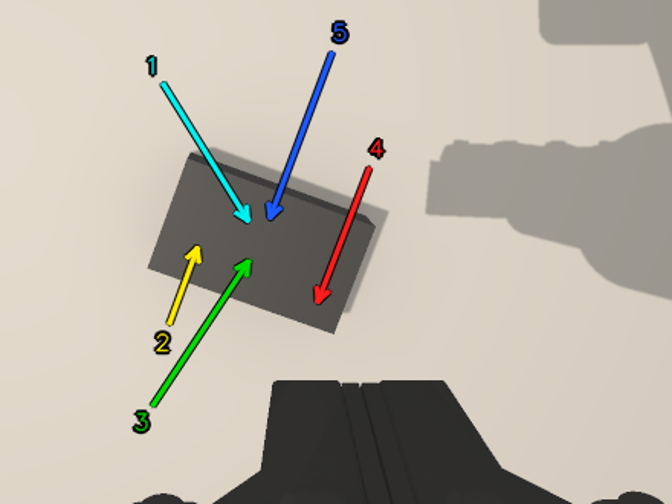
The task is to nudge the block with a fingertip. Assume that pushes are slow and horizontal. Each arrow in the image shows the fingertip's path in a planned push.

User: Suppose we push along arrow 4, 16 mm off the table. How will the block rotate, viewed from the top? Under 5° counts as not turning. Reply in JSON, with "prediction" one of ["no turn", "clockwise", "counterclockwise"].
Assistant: {"prediction": "clockwise"}
